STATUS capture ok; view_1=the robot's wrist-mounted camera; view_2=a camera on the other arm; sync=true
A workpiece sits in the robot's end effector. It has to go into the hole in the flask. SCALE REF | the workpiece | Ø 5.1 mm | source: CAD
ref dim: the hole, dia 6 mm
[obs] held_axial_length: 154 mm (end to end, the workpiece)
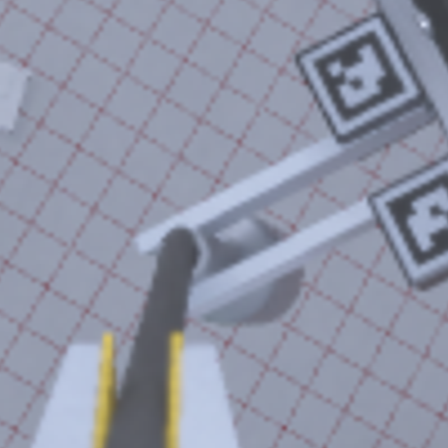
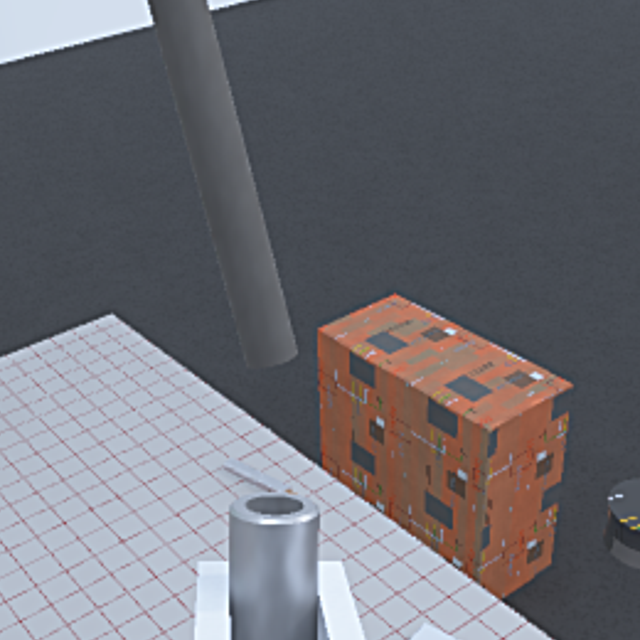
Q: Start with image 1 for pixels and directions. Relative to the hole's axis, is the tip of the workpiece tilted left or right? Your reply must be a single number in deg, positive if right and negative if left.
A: -10
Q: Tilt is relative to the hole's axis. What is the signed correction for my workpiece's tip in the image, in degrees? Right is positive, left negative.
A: 10°
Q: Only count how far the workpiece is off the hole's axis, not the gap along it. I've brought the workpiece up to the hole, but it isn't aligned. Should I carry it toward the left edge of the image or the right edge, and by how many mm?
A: The left edge, 3 mm
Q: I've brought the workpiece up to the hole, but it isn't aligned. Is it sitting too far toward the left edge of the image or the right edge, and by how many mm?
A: The right edge, 3 mm
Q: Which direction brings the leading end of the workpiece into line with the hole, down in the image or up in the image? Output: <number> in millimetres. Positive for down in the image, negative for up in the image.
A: 1
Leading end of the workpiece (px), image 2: (272, 358)
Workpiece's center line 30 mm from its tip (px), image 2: (187, 41)
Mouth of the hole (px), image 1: (182, 253)
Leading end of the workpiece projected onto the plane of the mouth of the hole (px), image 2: (270, 515)
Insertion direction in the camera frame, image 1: [0.18, 0.16, 0.97]
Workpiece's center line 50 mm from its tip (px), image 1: (168, 296)
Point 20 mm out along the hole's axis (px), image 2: (276, 309)
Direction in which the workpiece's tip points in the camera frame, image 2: [0.26, 0.93, 0.26]
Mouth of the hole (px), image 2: (274, 505)
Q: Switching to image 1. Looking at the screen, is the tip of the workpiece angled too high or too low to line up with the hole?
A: Too high
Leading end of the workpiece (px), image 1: (180, 242)
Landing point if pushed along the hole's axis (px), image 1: (199, 248)
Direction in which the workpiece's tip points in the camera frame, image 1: [0.00, -0.03, 1.00]
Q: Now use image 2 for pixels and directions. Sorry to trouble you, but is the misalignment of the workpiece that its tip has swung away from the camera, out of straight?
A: Yes
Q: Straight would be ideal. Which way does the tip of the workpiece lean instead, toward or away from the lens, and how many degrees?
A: Away from the lens, 5°
